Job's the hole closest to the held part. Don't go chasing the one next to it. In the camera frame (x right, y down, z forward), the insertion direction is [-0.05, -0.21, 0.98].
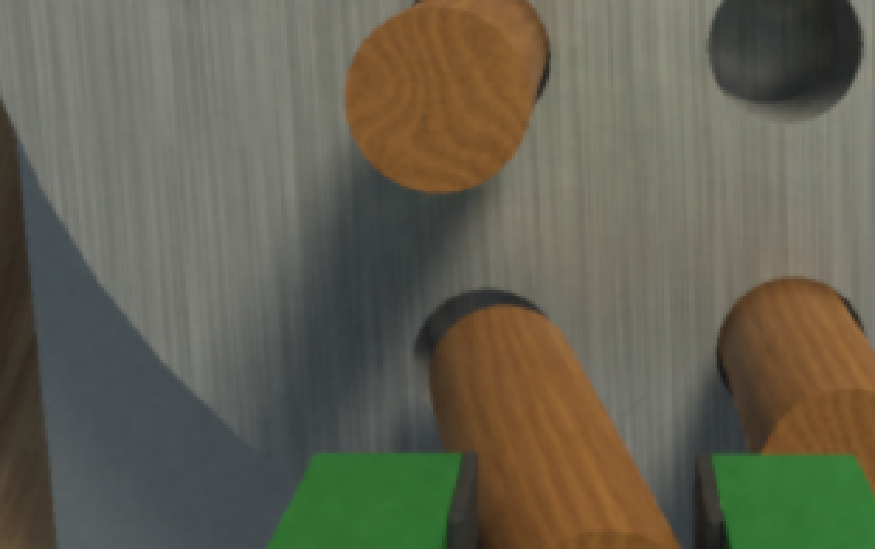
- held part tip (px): (503, 378)
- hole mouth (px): (488, 363)
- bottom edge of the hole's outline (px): (490, 436)
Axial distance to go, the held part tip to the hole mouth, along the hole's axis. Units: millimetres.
Can't tell exactly from nearly end-on: roughly 0 to 17 mm. A side view would help.
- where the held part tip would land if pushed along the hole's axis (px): (508, 349)
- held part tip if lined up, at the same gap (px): (481, 392)
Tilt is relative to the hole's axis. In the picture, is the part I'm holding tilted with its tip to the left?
Yes
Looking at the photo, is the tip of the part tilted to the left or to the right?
To the left.
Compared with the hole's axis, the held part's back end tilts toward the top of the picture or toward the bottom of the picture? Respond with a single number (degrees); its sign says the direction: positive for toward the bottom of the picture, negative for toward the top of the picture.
1
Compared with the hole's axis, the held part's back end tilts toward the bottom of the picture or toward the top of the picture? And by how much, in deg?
1° down
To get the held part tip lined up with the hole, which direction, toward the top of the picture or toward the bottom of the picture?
down
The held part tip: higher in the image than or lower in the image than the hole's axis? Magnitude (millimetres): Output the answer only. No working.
1.3 mm higher
